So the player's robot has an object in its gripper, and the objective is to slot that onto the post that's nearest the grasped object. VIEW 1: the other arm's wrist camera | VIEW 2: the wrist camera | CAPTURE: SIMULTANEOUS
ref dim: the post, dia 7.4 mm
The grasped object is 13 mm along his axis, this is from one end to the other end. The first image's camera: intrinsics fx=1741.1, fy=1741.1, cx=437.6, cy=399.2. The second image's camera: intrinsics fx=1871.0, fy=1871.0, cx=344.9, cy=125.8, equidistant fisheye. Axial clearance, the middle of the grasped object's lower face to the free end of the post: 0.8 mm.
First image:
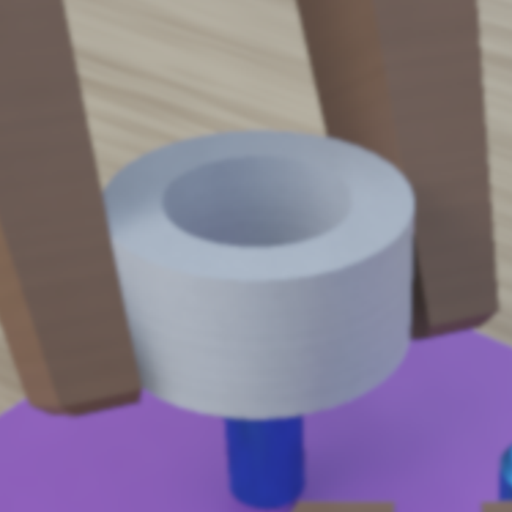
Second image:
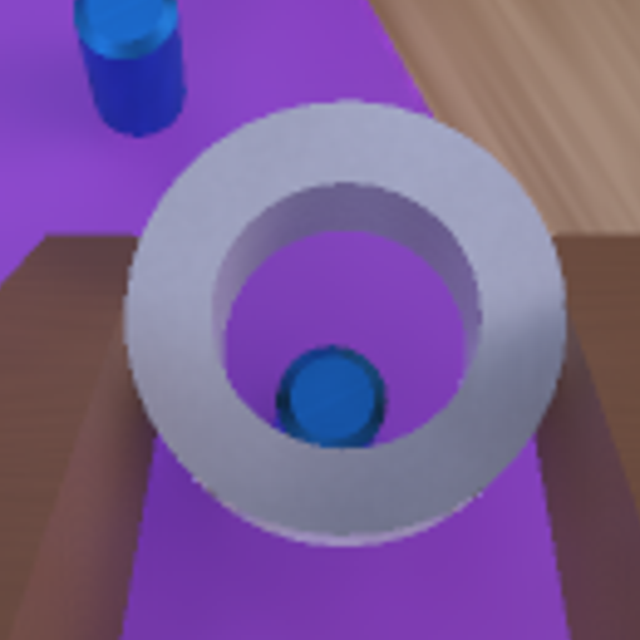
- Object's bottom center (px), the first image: (261, 334)
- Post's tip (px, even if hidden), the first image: (257, 320)
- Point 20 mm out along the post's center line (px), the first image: (245, 121)
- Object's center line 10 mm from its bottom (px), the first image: (258, 234)
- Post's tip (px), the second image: (332, 397)
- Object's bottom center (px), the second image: (344, 348)
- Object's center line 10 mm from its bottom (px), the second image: (345, 323)
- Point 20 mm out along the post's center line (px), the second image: (347, 339)
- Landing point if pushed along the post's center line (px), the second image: (343, 351)
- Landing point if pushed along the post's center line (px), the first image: (262, 341)

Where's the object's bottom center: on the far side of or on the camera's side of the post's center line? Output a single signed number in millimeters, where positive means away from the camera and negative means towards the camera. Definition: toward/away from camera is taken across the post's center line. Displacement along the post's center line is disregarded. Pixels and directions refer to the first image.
-3.2

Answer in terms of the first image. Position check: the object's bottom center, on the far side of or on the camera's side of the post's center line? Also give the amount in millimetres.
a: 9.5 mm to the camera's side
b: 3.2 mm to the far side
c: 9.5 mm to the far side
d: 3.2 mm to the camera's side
d

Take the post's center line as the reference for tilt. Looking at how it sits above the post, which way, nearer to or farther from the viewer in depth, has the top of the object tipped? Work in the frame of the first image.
Away from the viewer

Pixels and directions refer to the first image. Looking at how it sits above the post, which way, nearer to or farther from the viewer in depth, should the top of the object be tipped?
Toward the viewer

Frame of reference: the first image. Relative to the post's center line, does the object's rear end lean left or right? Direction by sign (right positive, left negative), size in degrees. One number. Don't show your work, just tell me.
2
